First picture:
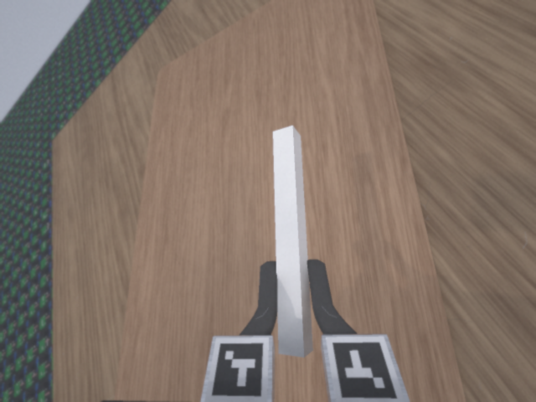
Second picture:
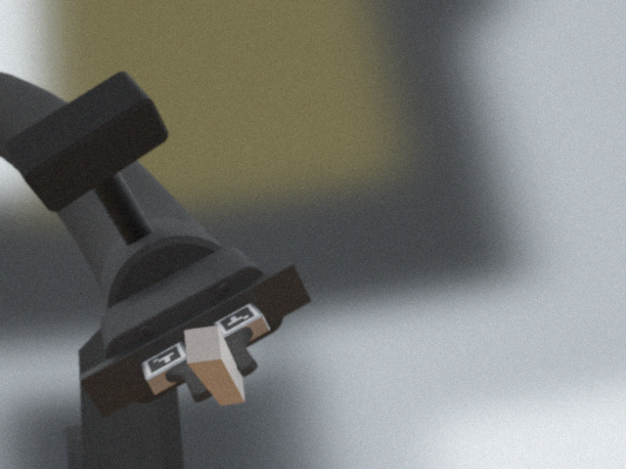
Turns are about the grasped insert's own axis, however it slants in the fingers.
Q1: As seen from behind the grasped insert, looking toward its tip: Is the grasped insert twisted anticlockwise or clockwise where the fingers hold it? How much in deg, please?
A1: 22° anticlockwise

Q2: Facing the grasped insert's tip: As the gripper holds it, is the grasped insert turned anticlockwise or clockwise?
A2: clockwise
